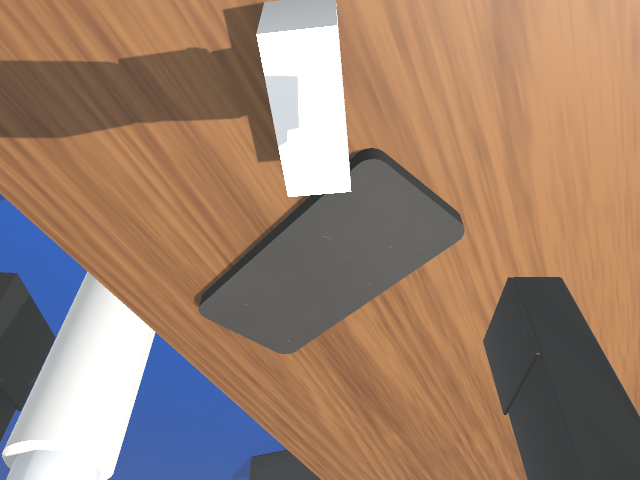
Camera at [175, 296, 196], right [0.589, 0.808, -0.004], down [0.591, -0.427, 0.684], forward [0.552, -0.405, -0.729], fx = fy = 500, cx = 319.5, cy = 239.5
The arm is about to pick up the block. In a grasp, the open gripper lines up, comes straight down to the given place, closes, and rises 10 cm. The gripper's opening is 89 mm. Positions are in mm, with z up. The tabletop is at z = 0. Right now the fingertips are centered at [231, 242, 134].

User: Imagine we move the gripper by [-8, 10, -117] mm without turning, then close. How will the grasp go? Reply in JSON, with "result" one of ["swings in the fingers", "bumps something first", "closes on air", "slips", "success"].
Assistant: {"result": "success"}

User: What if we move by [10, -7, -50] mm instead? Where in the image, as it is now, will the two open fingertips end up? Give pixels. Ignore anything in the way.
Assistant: [128, 198] and [440, 201]
